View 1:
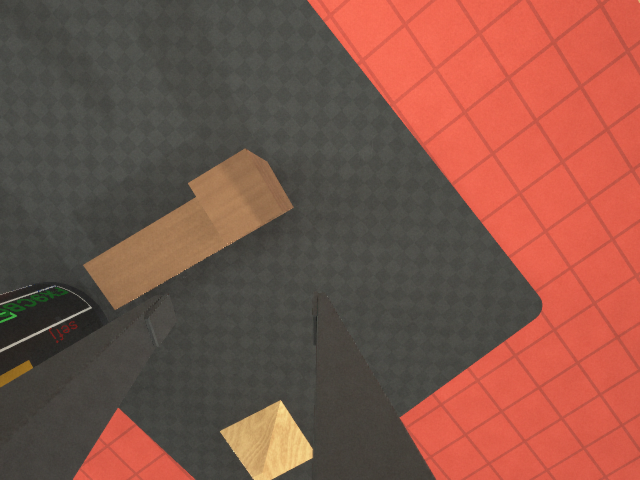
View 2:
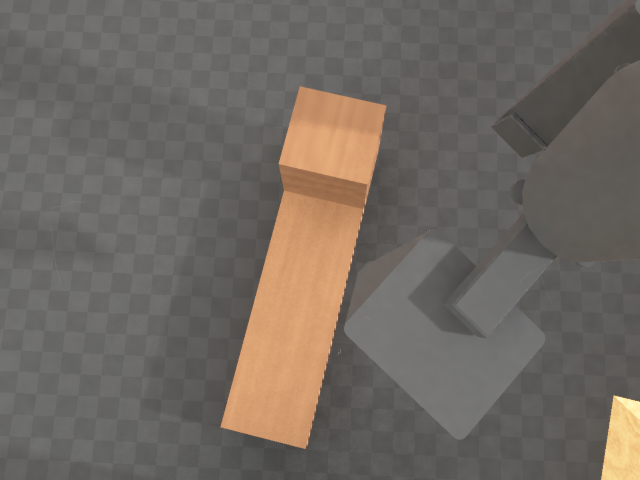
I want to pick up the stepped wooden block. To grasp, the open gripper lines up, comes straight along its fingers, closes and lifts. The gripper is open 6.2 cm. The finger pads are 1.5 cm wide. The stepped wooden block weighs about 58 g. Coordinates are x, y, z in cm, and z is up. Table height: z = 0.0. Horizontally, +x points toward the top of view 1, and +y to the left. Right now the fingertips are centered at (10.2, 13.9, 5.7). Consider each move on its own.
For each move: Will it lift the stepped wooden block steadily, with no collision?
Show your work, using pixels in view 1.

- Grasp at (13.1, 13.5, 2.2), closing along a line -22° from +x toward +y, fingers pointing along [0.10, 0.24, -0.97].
Open fingertips: (248, 281) and (288, 177)
Their height above the table: 2.2 cm
Way in: clear.
The fingers overlap it by 2.7 cm from their tips.
They meet a corner or a slope.
That's too steep for friction to hold.
Answer: No.

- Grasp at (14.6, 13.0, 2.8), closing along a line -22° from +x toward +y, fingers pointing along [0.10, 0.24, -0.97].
Open fingertips: (252, 258) and (295, 147)
Their height above the table: 2.8 cm
Way in: clear.
The fingers overlap it by 2.2 cm from their tips.
They meet a corner or a slope.
That's too steep for friction to hold.
Answer: No.
